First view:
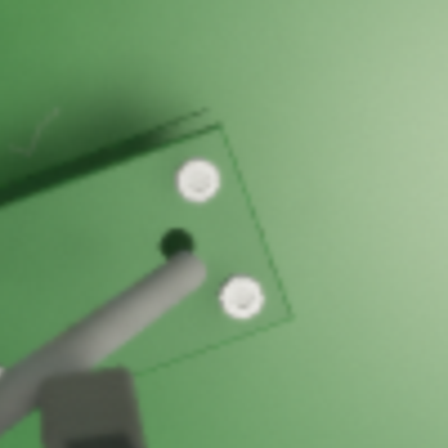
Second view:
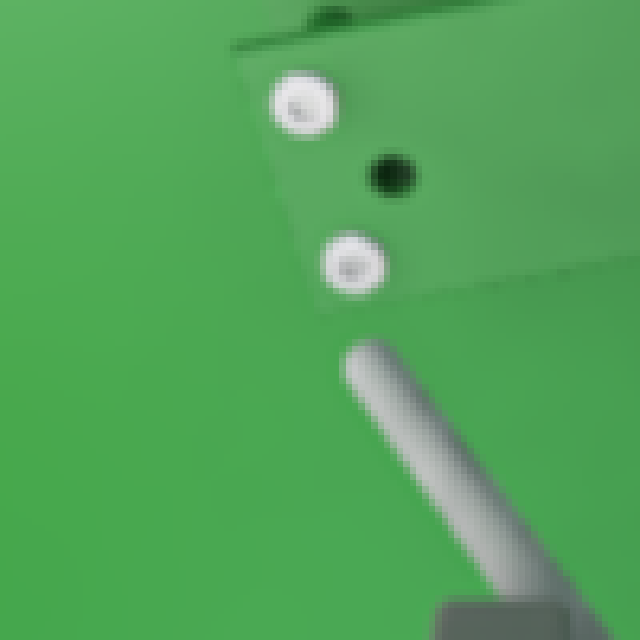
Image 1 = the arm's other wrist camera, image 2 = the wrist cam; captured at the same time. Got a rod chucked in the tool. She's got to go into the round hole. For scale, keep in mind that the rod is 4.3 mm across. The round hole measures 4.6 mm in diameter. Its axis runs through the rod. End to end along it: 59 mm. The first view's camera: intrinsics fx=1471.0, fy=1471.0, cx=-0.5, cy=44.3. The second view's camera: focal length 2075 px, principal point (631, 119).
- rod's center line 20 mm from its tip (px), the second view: (469, 498)
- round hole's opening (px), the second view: (393, 176)
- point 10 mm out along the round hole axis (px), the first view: (184, 262)
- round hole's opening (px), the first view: (177, 245)
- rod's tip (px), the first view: (187, 270)
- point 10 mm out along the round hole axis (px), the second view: (380, 228)
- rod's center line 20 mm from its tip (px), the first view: (115, 322)
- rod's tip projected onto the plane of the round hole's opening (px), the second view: (404, 205)
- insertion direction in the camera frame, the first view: [0.03, -0.07, 1.00]
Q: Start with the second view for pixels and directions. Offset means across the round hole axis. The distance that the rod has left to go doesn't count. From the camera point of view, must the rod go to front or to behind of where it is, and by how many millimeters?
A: To front, 3 mm
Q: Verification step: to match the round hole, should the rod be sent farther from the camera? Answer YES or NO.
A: NO
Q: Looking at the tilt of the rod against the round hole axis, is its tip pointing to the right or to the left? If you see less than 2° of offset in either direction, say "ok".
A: left
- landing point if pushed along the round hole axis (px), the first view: (166, 224)
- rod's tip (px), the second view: (370, 363)
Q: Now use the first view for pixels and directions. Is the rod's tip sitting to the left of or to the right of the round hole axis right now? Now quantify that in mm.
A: 1 mm left
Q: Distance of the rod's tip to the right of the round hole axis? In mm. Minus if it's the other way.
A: -1
